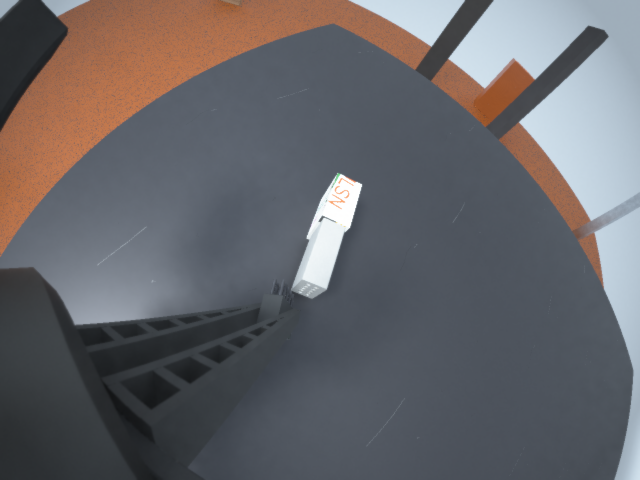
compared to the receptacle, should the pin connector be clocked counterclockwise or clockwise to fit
clockwise

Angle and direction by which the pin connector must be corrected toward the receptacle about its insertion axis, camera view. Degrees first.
30° clockwise

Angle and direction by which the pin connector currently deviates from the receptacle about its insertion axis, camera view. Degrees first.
30° counterclockwise

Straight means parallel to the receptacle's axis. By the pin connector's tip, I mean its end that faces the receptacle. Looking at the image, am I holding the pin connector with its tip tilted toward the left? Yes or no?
Yes

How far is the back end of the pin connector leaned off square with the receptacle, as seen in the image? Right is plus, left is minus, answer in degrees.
7°

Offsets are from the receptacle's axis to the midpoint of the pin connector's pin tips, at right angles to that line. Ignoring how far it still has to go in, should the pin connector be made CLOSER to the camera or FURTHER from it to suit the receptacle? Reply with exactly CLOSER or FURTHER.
FURTHER

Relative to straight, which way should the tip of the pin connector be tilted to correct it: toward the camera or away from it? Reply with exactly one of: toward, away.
toward

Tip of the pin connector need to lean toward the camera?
Yes

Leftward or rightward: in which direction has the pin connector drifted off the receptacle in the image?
Leftward

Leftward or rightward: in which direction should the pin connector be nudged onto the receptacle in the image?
Rightward
